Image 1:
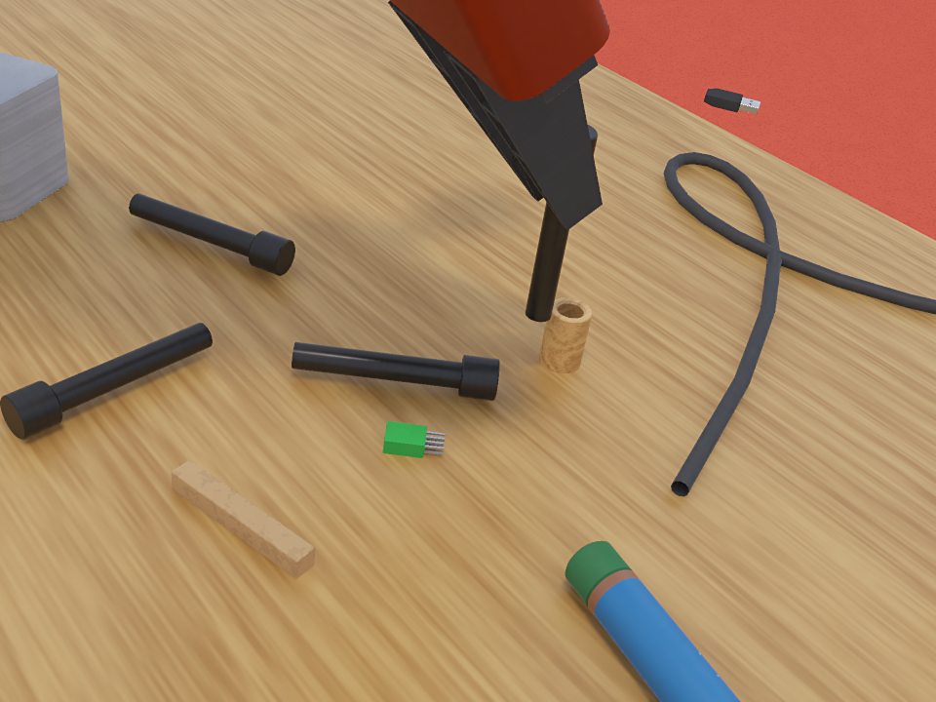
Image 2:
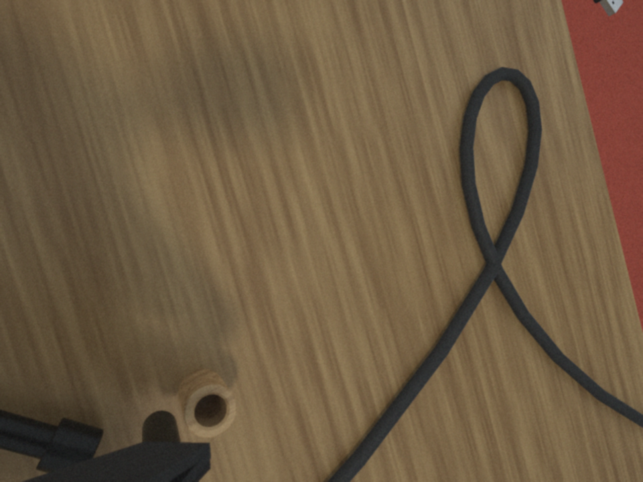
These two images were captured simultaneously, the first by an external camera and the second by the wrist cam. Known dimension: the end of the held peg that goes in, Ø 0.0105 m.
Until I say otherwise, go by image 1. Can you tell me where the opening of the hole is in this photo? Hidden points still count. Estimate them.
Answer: [570, 309]
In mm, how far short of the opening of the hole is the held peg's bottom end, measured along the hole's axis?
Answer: 1.7 mm
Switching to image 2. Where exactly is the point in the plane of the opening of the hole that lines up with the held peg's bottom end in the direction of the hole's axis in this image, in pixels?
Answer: [159, 425]
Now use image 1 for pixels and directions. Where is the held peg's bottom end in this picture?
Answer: [538, 314]
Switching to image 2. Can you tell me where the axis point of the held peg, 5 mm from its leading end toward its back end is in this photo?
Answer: [160, 432]
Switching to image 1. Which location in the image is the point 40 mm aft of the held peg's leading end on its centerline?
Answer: [555, 226]
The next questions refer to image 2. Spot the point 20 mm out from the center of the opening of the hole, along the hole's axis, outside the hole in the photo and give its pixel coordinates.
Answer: [221, 431]
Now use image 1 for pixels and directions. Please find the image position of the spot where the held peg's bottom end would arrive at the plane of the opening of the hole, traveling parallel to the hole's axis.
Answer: [537, 317]
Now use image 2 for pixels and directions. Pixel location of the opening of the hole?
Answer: [211, 411]
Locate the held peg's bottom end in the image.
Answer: [159, 427]
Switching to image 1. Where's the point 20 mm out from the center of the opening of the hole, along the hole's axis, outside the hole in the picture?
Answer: [580, 267]
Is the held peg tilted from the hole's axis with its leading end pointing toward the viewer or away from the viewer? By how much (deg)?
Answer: 0.0°
